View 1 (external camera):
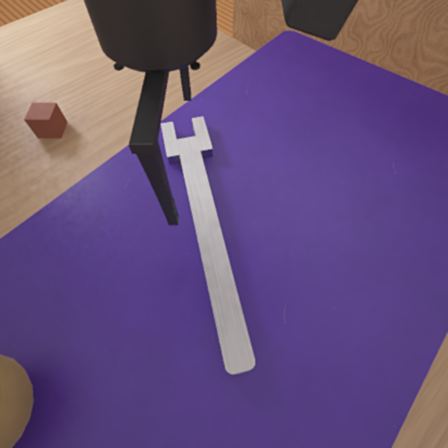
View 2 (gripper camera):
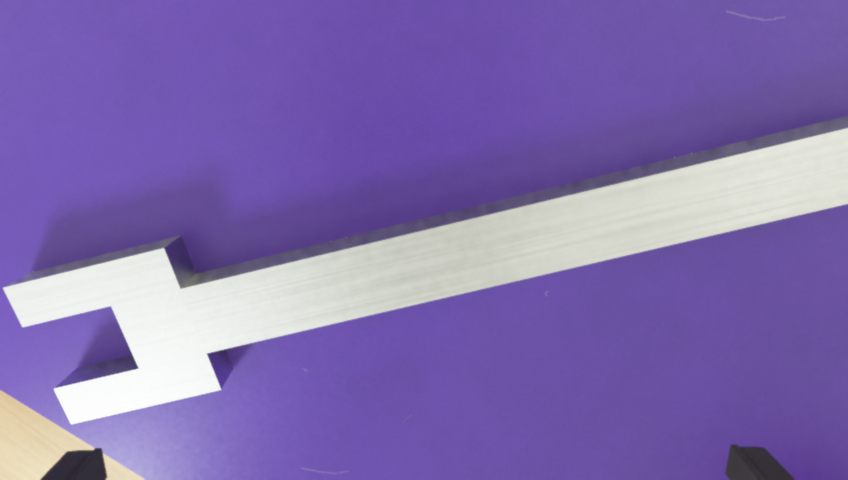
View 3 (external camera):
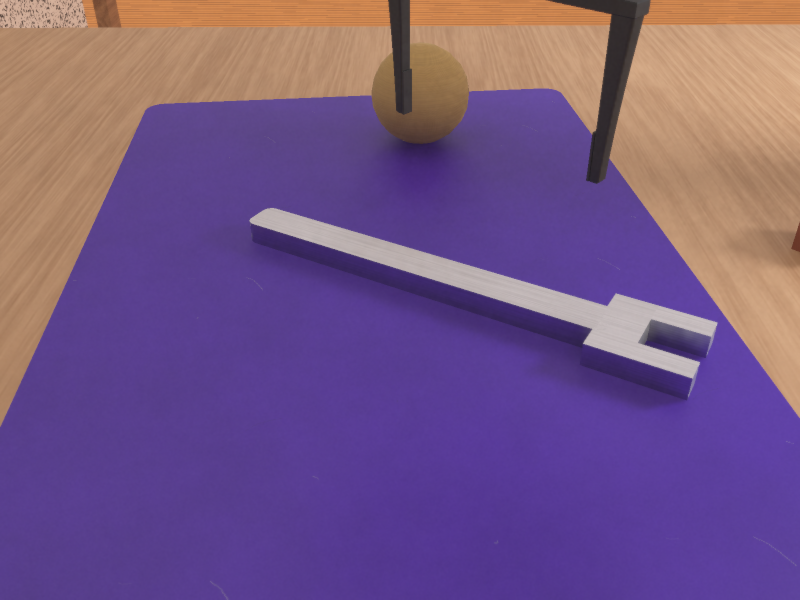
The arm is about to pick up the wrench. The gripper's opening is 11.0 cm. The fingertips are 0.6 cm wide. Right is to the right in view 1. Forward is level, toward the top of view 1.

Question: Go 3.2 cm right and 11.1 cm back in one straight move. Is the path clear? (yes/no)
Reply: yes
